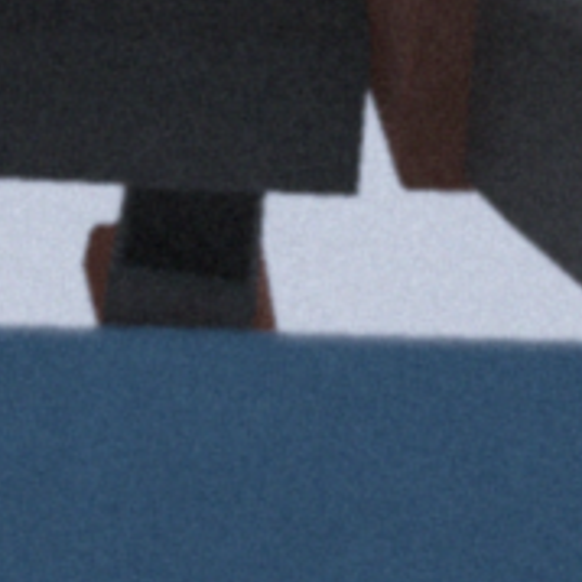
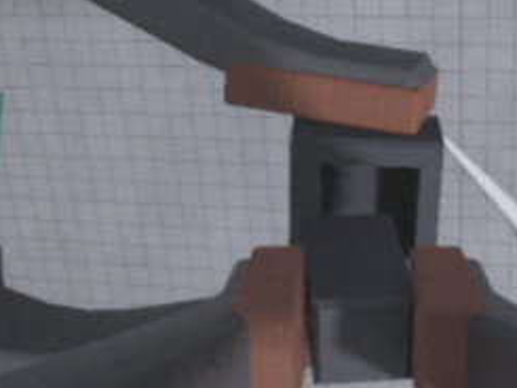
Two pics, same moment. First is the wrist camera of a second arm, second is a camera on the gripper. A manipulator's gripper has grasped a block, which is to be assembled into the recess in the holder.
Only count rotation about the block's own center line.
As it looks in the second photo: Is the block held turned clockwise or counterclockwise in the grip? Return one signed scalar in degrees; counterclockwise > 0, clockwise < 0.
0
